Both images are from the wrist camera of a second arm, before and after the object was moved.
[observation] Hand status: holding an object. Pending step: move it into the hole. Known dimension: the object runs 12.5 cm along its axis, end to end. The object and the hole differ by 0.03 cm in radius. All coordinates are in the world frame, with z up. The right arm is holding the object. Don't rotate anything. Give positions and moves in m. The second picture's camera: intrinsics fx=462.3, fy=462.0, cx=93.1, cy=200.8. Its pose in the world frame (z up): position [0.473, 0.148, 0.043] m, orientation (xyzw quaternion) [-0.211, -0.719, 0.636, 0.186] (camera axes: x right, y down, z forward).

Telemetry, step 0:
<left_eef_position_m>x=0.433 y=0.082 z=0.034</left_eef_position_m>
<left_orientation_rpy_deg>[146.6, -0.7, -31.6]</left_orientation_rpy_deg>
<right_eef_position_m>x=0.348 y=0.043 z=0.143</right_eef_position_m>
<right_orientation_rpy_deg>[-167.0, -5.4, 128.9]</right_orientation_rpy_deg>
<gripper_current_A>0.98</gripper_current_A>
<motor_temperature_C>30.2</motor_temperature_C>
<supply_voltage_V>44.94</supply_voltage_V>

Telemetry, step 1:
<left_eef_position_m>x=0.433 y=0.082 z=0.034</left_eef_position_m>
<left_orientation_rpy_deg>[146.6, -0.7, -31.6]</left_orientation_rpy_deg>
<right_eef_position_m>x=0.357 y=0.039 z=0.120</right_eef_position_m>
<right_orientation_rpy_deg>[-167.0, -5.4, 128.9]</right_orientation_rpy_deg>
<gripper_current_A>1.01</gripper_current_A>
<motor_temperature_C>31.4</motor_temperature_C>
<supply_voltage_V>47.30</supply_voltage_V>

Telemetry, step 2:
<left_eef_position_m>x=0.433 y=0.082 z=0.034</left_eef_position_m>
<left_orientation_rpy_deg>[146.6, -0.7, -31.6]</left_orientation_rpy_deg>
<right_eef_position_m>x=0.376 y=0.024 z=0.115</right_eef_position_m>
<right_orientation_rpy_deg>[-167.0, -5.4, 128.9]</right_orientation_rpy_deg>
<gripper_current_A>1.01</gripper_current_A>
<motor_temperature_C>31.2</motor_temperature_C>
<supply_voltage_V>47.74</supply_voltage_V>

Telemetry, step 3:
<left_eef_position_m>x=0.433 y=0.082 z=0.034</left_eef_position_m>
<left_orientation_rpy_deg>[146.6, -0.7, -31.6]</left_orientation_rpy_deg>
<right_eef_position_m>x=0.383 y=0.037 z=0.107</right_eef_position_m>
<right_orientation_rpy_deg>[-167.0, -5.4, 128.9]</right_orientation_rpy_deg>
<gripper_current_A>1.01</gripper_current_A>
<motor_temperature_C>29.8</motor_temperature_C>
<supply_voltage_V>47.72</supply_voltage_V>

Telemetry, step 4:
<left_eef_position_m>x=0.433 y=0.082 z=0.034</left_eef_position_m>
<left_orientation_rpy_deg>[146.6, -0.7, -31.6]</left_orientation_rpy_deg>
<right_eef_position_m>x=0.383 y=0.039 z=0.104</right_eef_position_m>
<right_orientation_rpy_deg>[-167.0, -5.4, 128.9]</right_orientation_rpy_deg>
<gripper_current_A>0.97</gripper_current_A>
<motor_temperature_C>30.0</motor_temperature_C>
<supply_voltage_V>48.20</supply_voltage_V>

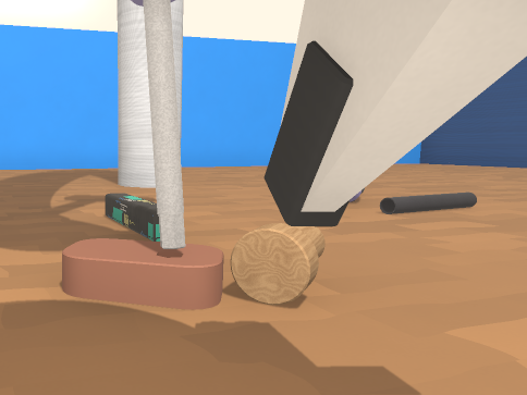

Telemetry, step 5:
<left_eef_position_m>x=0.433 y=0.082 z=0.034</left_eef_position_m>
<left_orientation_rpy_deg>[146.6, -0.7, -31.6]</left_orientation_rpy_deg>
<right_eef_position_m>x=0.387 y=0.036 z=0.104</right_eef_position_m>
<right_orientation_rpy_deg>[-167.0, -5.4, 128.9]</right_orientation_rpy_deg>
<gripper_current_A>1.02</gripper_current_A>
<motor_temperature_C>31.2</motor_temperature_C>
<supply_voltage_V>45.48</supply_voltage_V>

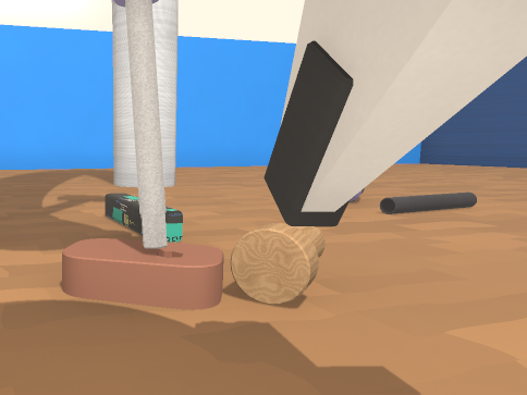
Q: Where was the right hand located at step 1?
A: x=0.357 y=0.039 z=0.120
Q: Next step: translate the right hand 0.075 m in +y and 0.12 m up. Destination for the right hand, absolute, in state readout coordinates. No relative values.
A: x=0.387 y=0.111 z=0.224
